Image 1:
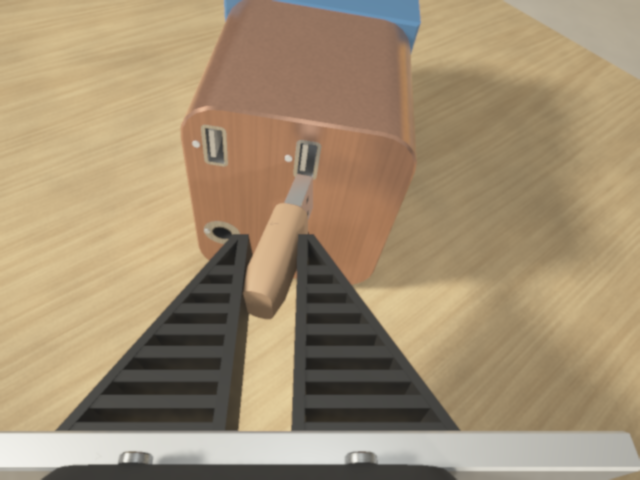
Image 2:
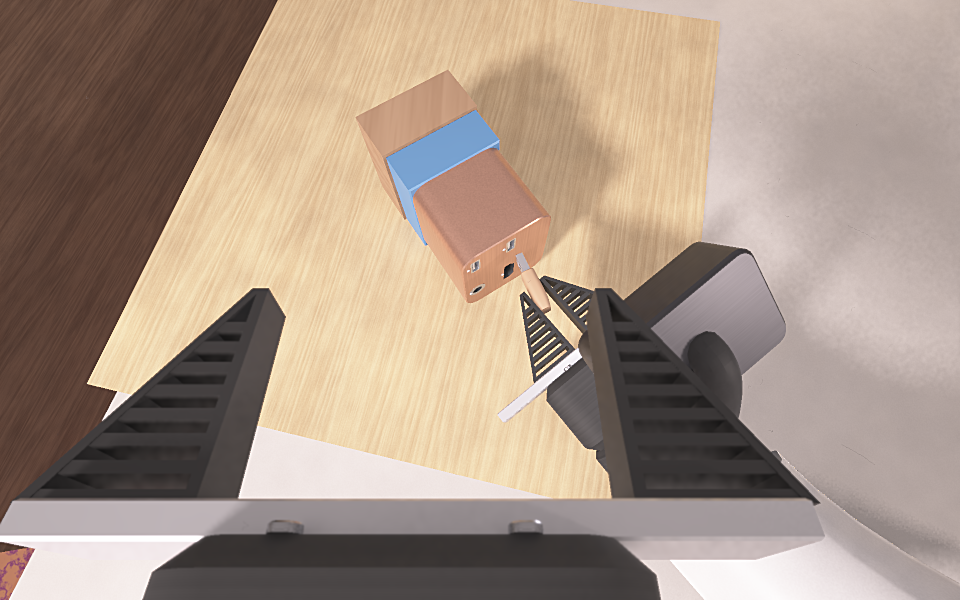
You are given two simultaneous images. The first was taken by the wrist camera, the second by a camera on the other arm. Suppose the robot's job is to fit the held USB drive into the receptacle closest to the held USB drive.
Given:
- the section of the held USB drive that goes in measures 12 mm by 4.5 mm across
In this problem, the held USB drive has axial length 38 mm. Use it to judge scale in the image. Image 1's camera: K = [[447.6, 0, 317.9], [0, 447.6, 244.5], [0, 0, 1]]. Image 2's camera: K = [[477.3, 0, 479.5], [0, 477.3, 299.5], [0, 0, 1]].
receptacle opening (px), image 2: [510, 245]
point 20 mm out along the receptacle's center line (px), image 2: [529, 270]
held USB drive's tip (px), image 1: [305, 191]
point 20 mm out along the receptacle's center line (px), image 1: [298, 215]
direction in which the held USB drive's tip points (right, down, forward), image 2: [-0.38, -0.86, 0.33]
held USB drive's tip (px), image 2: [519, 257]
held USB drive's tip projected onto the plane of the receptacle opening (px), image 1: [308, 170]
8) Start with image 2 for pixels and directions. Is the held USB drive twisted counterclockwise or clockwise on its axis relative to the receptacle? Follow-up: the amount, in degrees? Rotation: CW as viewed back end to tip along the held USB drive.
counterclockwise, 7°
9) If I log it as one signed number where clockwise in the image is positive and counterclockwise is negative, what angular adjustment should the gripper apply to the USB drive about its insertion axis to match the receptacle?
7°
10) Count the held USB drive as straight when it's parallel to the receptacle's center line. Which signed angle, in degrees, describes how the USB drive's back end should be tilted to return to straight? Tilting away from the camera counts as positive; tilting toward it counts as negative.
+4°
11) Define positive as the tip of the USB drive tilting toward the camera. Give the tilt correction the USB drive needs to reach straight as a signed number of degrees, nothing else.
4
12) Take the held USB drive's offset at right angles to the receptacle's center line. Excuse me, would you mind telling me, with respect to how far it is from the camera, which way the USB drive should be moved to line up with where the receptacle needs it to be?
Nearer the camera
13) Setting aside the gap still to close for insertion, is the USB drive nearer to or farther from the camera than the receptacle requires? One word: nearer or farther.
farther
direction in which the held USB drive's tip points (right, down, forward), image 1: [0.26, -0.75, 0.61]
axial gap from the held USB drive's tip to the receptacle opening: 8.3 mm
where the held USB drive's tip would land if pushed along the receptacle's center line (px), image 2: [511, 247]
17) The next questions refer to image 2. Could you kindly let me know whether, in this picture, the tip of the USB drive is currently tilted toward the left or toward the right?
The tip is tilted toward the right.
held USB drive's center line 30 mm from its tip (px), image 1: [269, 278]
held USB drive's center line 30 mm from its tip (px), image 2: [540, 299]
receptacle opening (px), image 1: [306, 160]
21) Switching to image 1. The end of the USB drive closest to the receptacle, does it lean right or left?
It leans right.
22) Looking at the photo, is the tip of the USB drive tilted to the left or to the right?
To the right.
